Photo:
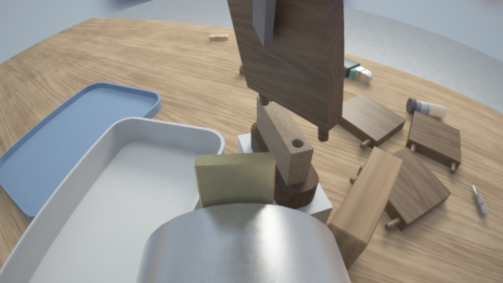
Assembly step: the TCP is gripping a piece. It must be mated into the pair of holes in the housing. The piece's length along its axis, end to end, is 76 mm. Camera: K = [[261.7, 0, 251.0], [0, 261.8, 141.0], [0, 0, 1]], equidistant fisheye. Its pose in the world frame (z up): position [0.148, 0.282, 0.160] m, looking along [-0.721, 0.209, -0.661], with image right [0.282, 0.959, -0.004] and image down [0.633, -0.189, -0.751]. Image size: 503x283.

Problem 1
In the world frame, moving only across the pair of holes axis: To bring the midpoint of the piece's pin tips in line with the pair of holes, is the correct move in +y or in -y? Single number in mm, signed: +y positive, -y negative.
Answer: -1

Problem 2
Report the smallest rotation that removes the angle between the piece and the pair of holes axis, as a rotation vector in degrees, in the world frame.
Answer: [-11, 0, 0]

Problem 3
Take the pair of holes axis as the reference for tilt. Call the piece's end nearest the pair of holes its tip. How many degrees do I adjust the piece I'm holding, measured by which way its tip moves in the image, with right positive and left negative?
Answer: -10°

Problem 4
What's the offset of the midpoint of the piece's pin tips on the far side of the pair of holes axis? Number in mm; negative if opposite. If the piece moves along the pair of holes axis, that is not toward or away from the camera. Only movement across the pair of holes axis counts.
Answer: -9

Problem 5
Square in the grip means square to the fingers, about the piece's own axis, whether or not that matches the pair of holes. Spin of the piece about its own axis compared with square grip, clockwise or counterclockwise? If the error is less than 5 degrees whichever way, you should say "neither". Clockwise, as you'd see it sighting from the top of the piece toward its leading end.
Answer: counterclockwise

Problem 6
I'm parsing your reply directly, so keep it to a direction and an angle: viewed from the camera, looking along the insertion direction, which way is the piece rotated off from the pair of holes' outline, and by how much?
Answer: counterclockwise 22°

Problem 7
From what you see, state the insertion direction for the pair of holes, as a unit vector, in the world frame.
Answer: [0.00, 0.00, -1.00]

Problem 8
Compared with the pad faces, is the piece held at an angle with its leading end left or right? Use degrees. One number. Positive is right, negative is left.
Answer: 0

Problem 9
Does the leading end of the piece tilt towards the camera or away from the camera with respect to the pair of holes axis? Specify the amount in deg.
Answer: 5 degrees away

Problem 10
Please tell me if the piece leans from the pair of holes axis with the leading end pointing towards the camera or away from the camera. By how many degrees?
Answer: 5 degrees away

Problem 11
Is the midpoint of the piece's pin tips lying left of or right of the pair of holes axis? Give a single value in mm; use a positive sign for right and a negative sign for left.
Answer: +6

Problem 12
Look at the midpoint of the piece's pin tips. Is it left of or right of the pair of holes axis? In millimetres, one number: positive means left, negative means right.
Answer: -6

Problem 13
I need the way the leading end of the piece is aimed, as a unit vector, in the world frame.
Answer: [0.00, 0.18, -0.98]

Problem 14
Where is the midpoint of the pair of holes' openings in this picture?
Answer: (282, 118)

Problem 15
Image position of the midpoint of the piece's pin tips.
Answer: (291, 119)

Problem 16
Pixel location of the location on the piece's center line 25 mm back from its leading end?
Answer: (287, 83)

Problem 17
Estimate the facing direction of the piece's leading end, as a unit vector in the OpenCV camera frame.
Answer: [0.18, 0.70, 0.69]

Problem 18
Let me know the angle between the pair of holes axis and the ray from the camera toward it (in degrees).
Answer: 54

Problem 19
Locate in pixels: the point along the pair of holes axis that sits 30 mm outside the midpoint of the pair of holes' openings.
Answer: (285, 75)

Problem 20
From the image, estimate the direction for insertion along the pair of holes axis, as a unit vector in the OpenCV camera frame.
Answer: [0.00, 0.75, 0.66]

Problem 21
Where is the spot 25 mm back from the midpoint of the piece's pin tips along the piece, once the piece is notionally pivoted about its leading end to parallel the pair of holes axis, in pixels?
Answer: (295, 81)

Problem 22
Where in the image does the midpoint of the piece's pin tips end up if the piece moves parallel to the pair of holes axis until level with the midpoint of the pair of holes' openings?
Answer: (290, 128)

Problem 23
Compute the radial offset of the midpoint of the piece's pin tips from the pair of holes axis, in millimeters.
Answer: 11
